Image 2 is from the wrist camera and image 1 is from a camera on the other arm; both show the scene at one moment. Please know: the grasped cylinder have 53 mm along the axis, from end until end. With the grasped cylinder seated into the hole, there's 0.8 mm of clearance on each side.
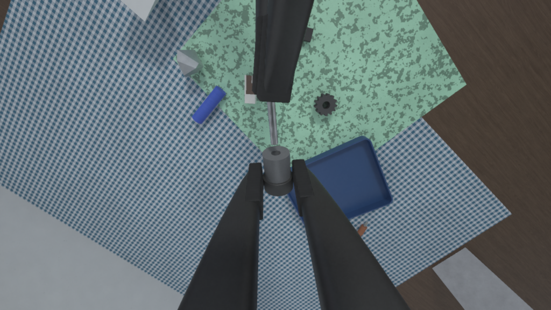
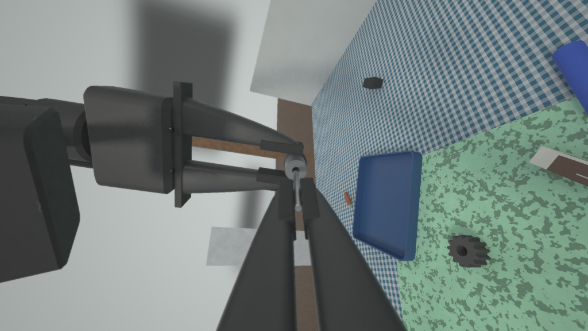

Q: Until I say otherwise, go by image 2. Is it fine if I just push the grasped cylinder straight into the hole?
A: Yes. It's lined up and straight, so push it straight in.
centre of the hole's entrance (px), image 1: (275, 152)
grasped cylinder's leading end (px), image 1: (274, 143)
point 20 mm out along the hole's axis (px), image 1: (273, 123)
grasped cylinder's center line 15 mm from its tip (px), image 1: (272, 120)
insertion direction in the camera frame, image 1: [0.07, 0.84, 0.54]
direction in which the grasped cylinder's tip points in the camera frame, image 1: [0.07, 0.84, 0.54]
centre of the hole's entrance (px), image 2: (295, 170)
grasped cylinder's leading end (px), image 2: (295, 173)
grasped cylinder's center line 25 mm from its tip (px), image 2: (296, 186)
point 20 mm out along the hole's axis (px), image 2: (296, 180)
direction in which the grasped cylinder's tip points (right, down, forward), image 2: [-0.02, -0.32, 0.95]
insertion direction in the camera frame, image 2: [-0.02, -0.32, 0.95]
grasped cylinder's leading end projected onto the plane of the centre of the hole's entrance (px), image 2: (295, 170)
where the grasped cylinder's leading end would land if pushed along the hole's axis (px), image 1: (275, 153)
